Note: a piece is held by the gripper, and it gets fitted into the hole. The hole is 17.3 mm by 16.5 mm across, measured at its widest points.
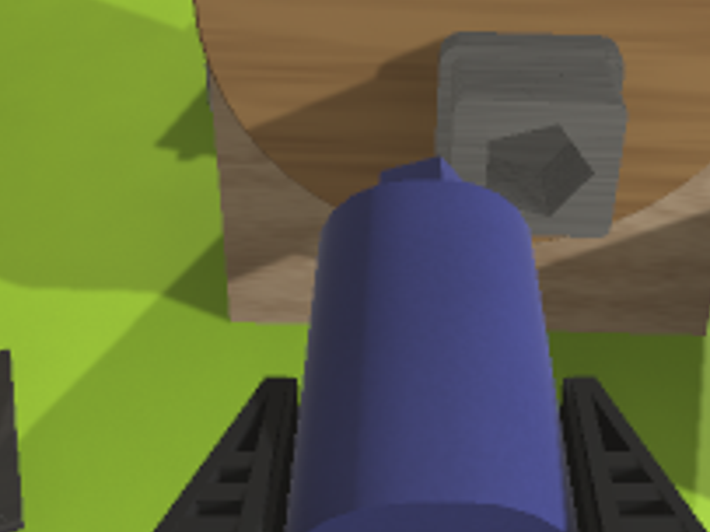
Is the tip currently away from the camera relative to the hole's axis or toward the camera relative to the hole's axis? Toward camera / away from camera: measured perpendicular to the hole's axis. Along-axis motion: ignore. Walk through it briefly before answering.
Tip at (423, 193), hole at (535, 171)
Gap along the axis ≈ 6.8 mm
Pushed straight in, it lands at (424, 165)
Its miss has a component of 13.3 px toward the camera
Scale that way ≈ 5.42 px/mm
Offset = 13.3 / 5.42 = 2.5 mm
So: toward
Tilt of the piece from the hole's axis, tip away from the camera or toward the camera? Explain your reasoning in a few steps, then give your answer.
If it were straight, the piece would be seen about 37° from end-on
It's seen about 41° from end-on
Its back end leans 41 - 37 = 4° away from the camera, so its tip points toward the camera
So: toward
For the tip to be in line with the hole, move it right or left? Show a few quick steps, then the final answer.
Tip at (423, 193), hole at (535, 171)
Gap along the axis ≈ 6.8 mm
Pushed straight in, it lands at (424, 165)
Its miss has a component of 109.9 px left
Scale that way ≈ 6.6 px/mm
Offset = 109.9 / 6.6 = 16.7 mm
So: right
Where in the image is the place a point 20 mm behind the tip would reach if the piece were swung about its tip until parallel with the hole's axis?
(422, 292)
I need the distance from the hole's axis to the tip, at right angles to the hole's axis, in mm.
16.8
